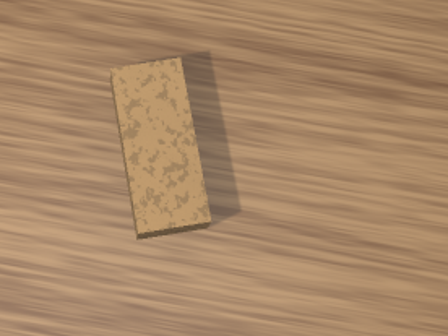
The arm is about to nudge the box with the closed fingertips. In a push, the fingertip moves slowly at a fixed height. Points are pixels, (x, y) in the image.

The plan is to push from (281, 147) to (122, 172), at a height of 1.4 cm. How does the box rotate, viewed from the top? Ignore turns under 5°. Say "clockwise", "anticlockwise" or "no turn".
clockwise
